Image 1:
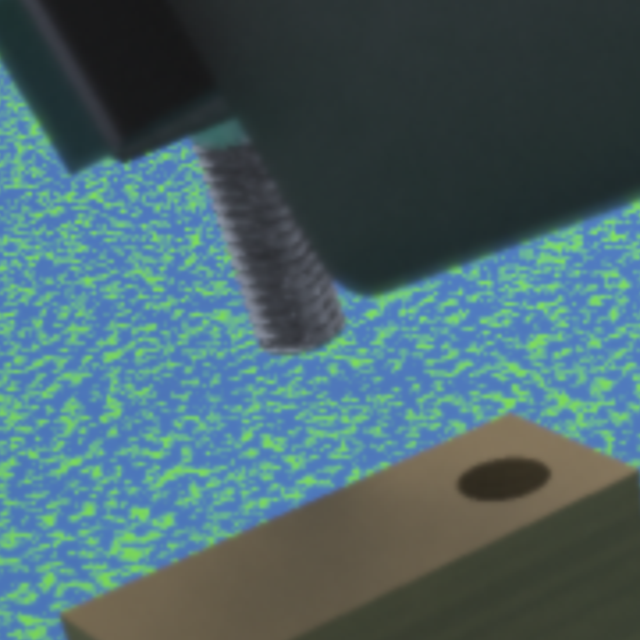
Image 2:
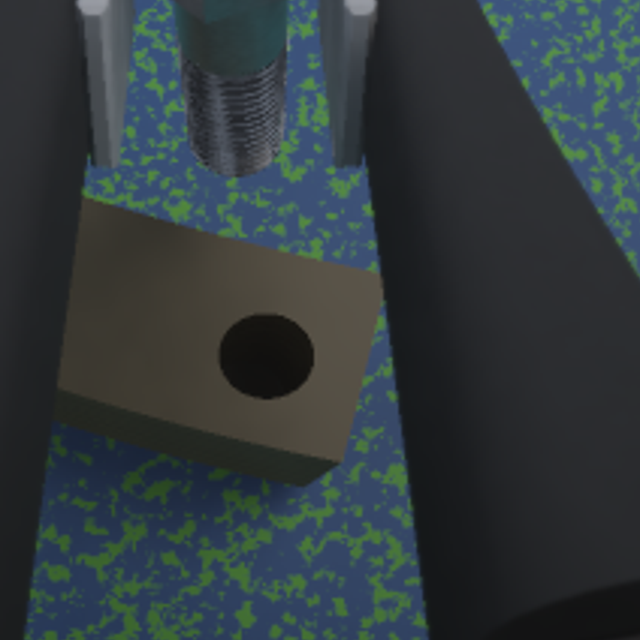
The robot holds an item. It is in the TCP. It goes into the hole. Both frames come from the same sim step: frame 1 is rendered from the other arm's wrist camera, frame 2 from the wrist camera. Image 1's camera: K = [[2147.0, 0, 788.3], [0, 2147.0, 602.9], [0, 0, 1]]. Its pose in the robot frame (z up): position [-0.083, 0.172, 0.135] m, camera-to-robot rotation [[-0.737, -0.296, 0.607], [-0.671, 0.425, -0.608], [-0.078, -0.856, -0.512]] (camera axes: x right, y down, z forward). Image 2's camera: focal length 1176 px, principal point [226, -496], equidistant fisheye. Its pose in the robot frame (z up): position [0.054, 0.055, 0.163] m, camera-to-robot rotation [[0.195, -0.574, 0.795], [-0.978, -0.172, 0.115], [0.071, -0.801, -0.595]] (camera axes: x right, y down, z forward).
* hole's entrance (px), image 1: [503, 479]
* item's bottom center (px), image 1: [302, 335]
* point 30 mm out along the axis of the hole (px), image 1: [459, 214]
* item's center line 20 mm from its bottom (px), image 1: [247, 161]
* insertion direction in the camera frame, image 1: [0.08, 0.86, 0.51]
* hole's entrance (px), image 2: [266, 355]
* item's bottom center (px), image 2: [236, 137]
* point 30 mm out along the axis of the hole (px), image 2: [301, 289]
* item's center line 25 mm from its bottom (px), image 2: [231, 22]
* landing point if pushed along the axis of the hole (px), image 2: [225, 185]
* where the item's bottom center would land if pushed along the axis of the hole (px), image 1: [329, 462]
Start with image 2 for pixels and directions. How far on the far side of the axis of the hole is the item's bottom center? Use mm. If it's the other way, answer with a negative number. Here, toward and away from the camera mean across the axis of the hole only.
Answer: 18.8
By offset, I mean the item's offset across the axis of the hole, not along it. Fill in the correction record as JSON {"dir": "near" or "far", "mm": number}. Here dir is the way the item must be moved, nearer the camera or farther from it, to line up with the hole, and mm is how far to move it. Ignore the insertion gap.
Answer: {"dir": "near", "mm": 18.8}
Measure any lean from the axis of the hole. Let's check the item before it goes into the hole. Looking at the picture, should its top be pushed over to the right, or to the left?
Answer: Right
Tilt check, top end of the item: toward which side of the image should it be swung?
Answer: Right
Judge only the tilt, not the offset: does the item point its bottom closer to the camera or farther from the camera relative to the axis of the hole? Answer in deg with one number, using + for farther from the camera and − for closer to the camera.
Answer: 0
